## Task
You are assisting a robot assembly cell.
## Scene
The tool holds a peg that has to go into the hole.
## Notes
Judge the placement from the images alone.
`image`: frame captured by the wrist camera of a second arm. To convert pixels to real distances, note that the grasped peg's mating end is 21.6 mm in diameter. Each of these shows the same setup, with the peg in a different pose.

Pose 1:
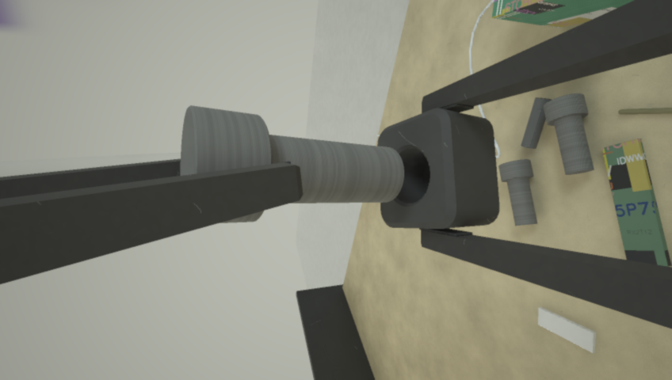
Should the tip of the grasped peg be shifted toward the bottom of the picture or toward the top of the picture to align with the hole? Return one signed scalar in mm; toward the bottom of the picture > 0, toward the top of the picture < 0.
0.0
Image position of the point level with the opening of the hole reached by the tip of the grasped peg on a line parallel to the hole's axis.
(406, 175)
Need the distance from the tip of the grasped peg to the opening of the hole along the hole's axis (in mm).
11.7 mm

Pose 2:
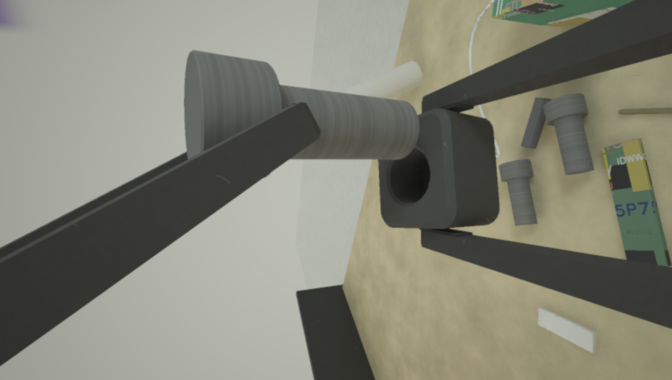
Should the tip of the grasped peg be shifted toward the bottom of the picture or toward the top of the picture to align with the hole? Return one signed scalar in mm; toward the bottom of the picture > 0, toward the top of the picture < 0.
17.2
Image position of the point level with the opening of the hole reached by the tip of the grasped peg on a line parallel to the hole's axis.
(419, 133)
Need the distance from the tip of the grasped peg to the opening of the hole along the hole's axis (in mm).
11.5 mm
